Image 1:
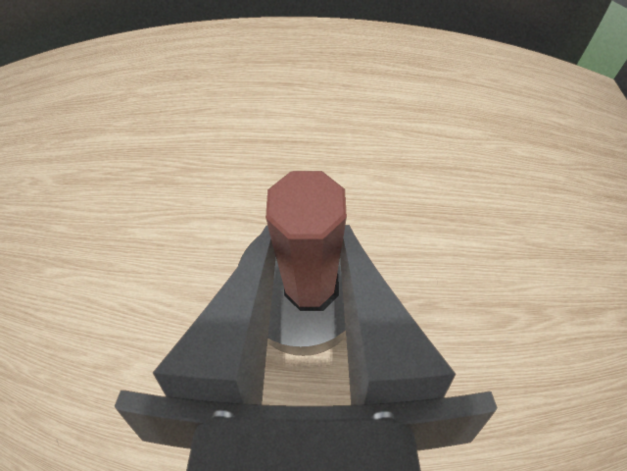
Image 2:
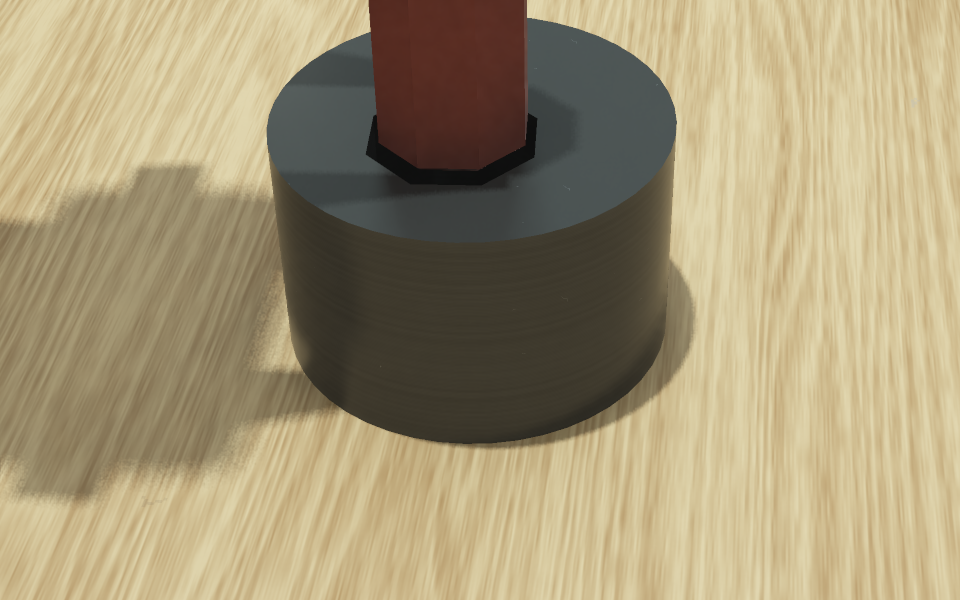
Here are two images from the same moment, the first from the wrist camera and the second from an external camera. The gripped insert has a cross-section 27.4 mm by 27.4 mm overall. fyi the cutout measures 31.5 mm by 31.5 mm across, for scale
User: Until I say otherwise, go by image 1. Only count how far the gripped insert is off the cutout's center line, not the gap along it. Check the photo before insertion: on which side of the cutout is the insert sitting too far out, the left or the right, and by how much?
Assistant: The left, 1 mm

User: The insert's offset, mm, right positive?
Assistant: -1 mm

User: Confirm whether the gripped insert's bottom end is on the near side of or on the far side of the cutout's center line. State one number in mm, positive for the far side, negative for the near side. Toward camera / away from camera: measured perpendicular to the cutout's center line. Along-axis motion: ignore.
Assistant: 0
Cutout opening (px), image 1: (311, 284)
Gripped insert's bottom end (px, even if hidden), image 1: (309, 284)
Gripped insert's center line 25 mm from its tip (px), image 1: (309, 269)
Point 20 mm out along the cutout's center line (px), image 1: (311, 272)
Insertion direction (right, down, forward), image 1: [0.00, 0.44, 0.90]
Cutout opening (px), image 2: (452, 136)
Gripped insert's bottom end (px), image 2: (454, 132)
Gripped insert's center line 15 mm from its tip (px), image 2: (451, 64)
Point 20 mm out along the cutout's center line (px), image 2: (448, 44)
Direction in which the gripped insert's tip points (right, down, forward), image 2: [0.02, 0.77, 0.63]
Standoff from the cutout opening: 0 mm
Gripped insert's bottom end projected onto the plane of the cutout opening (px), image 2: (454, 133)
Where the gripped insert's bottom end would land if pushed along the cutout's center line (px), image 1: (309, 284)
